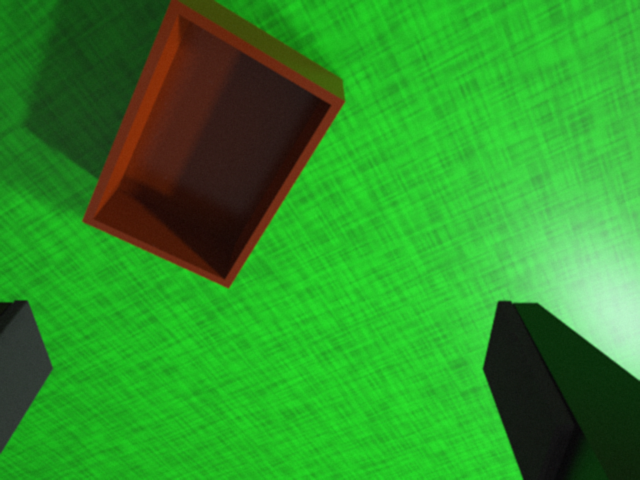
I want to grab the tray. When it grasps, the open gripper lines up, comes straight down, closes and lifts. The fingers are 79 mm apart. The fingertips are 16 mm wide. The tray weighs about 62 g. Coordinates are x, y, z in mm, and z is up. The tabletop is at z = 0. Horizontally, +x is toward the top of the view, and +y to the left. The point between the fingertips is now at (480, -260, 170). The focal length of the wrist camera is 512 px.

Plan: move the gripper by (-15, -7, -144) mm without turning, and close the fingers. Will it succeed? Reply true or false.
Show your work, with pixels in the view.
Open fingertips: (223, 136) and (405, 136)
Their height above the table: 26 mm
Way in: clear.
The fingers overlap it by 10 mm from their tips.
Width at the pads: 13 mm
Once gripped, the pads press on it head-on.
Weight: about 62 g
Center of mass: (214, 146), 47 mm horizontally from the middle of where it's gripped
The pads can hold that.
Answer: true

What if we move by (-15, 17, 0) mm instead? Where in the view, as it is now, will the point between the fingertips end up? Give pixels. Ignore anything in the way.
(180, 395)

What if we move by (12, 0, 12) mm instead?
(253, 330)

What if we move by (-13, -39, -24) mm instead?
(449, 308)
